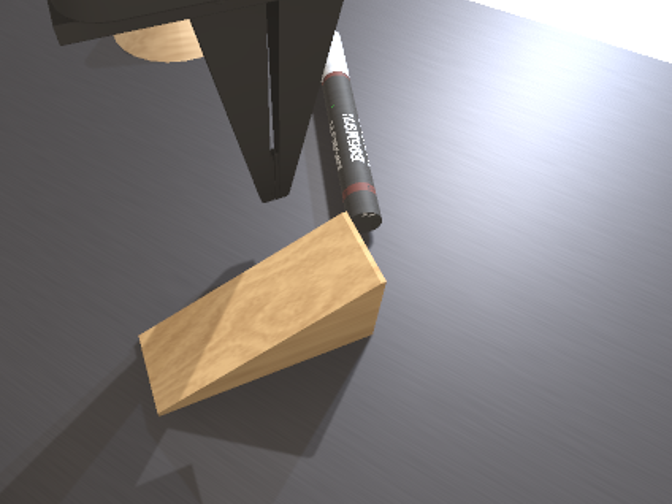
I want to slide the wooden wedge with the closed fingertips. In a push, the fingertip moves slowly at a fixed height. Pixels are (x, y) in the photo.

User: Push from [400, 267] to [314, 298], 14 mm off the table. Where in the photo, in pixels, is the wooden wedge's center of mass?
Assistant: [286, 309]

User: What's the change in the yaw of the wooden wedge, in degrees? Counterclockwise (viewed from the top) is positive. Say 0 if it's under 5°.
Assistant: 0
